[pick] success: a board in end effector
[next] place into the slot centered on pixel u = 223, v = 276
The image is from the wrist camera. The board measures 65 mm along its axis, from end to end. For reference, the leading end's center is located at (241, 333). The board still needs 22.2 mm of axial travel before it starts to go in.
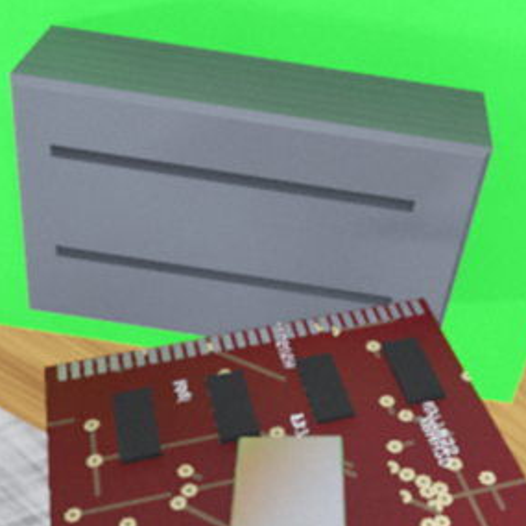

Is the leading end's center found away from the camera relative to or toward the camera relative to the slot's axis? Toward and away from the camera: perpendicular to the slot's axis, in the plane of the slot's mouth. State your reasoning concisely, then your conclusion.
Leading end at (241, 333), slot at (223, 276)
Gap along the axis ≈ 22.2 mm
Pushed straight in, it lands at (259, 255)
Its miss has a component of 29.3 px toward the camera
Scale that way ≈ 4.31 px/mm
Offset = 29.3 / 4.31 = 6.8 mm
Answer: Toward
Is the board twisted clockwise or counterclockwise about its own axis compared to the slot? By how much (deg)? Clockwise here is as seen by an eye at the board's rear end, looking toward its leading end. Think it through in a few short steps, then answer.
Across its leading end, its midline runs from (52, 368) to (417, 301)
Matched to the slot, that would run from (48, 347) to (414, 321)
So it's rolled about 8° counterclockwise
Answer: Counterclockwise, 8°
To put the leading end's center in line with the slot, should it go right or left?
Left
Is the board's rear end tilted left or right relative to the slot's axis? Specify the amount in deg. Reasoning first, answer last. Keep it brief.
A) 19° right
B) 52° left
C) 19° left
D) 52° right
Leading end at (241, 333)
20 mm back along its center line: (268, 422)
If it were straight, that would be at (221, 422)
The difference has a component of 45.2 px right
At about 6.87 px/mm, that's 45.2 / 6.87 = 6.6 mm
Its rear end leans asin(6.6 / 20) = 19° that way, so its leading end points left
Answer: A
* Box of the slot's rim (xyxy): [57, 245, 390, 307]
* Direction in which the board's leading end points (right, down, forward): [-0.25, -0.60, 0.76]
